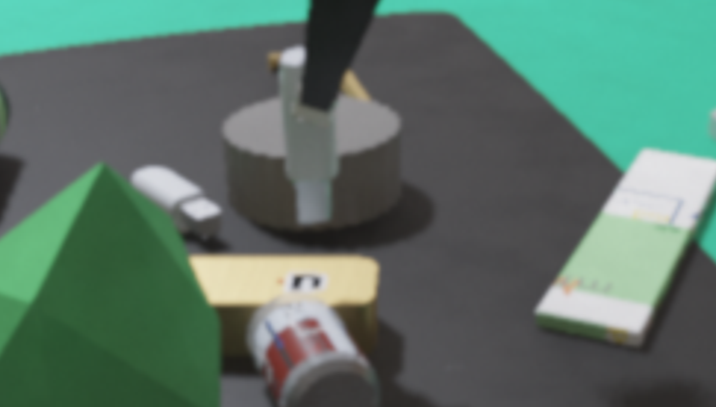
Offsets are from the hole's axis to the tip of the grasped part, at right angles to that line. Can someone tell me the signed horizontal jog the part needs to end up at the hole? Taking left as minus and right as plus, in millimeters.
-3 mm
